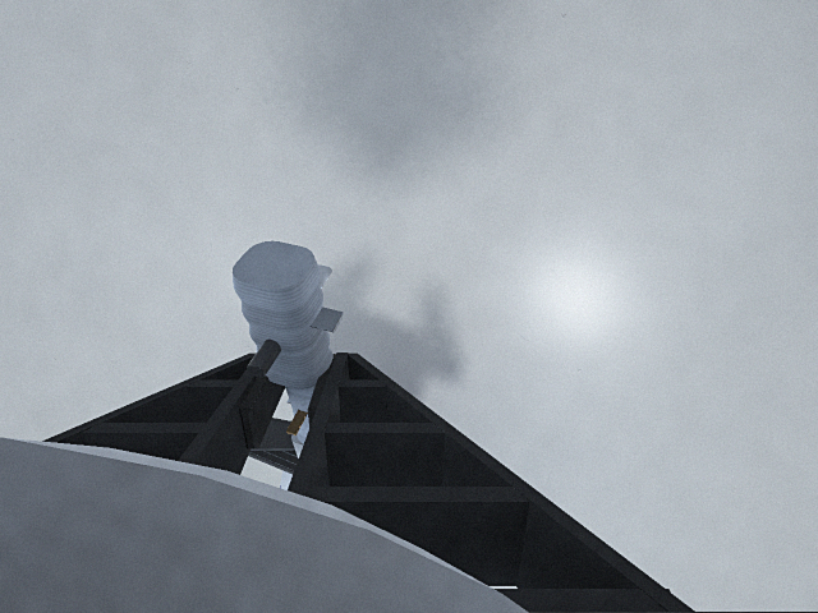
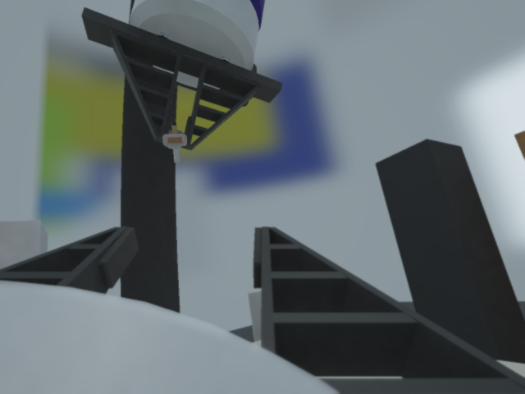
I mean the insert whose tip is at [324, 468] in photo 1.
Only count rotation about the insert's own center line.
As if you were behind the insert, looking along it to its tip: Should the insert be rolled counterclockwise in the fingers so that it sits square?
yes
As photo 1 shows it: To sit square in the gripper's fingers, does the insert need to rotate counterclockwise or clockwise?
counterclockwise
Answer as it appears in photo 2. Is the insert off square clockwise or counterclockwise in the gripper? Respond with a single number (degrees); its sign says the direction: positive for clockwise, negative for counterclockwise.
-17
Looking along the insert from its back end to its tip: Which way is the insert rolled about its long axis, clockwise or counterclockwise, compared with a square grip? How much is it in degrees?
17 degrees clockwise
